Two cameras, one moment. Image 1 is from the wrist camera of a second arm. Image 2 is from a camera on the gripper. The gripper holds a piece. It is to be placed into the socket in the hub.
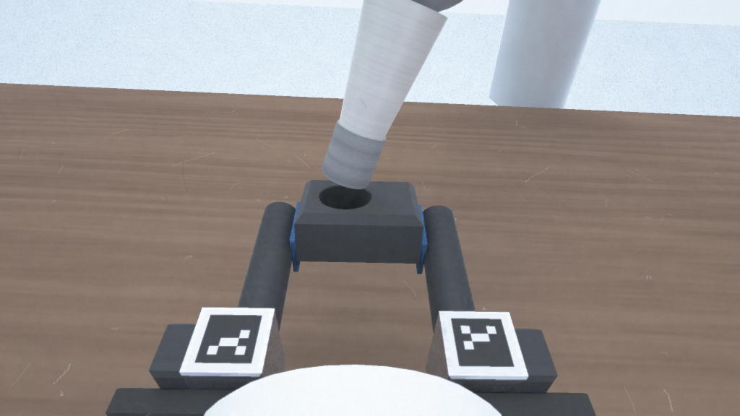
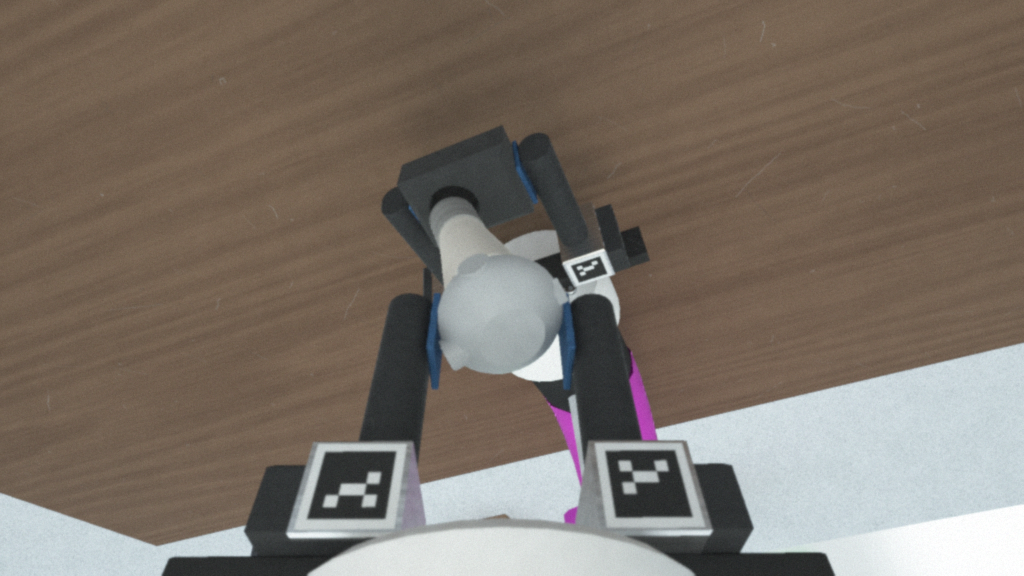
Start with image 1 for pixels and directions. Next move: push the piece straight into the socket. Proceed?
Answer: Not yet. Tilt the piece's back end 18 degrees left and 3 degrees to the near side, pivoting on its tip. Then push it straight in.
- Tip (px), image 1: (344, 177)
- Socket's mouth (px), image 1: (345, 196)
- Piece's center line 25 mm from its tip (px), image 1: (371, 101)
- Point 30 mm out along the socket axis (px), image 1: (345, 103)
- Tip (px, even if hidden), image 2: (452, 218)
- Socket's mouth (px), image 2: (454, 207)
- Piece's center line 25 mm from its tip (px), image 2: (468, 250)
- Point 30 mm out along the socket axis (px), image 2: (448, 261)
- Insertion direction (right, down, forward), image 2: [-0.01, -0.65, 0.76]
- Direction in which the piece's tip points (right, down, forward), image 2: [-0.27, -0.47, 0.84]
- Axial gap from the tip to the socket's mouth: 7 mm
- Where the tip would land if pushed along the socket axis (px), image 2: (453, 207)
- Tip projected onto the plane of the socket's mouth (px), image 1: (344, 196)
